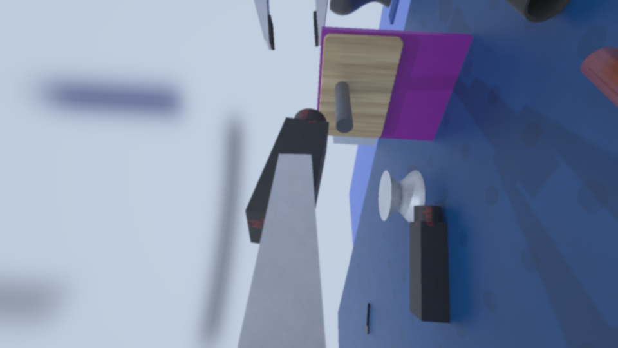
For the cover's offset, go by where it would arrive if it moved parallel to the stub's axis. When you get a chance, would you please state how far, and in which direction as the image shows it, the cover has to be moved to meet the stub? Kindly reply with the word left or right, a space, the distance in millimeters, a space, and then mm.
right 19.6 mm
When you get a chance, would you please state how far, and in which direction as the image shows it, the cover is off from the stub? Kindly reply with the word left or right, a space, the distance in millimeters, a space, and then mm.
left 19.6 mm
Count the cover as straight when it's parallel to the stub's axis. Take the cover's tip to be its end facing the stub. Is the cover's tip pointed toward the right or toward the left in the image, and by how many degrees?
Toward the right, 6°
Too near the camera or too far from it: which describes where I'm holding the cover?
Too near the camera.
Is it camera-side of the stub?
Yes.
